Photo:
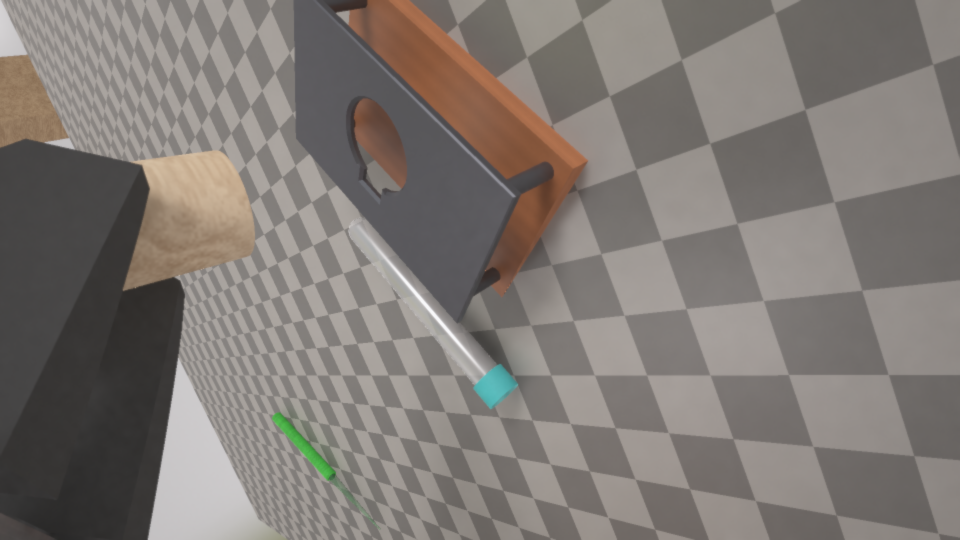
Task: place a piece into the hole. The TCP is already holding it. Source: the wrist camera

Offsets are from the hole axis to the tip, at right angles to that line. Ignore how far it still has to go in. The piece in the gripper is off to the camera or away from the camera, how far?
To the camera, 10.6 mm.
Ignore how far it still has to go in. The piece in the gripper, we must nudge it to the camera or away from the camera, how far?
Away from the camera, 10.6 mm.
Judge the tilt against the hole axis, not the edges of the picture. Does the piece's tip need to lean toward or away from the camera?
It needs to lean toward the camera.
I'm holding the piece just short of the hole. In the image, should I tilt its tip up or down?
Up
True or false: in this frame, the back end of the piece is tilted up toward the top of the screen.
True
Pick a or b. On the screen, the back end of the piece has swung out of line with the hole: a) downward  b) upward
b
